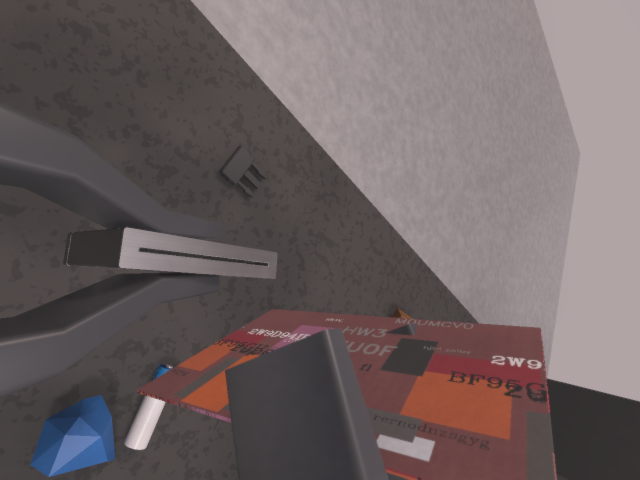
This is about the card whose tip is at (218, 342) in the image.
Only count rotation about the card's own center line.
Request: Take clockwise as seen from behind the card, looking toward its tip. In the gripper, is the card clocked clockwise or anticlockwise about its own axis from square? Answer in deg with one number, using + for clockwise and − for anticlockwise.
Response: -22
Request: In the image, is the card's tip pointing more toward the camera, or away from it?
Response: away
